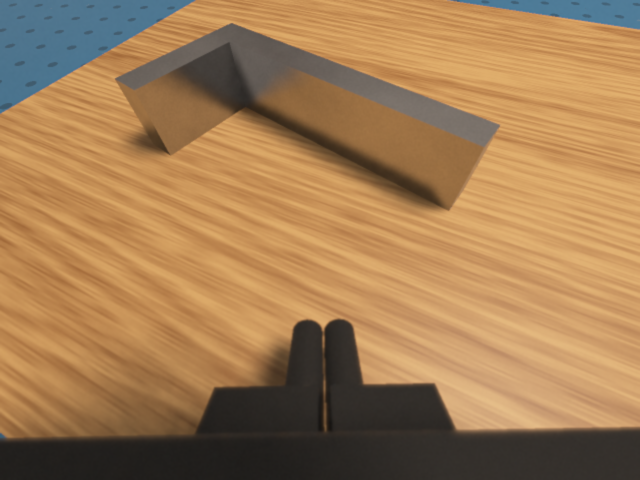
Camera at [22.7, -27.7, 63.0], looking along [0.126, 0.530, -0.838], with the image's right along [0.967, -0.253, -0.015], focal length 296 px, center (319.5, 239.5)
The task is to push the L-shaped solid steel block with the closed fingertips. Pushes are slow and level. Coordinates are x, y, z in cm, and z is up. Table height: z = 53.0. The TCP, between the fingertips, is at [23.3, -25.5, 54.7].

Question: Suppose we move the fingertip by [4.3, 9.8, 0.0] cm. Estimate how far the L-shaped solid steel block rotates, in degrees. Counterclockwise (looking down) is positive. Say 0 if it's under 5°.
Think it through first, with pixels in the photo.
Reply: The push goes from [323, 333] to [358, 106].
In the photo, it goes mostly up.
The center of mass is at [290, 104].
The push's line passes right of the center of mass.
Pushing up, right of the center of mass, turns it counterclockwise.
Answer: 15

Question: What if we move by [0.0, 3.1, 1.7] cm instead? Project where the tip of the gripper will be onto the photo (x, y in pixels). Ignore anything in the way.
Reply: [294, 210]
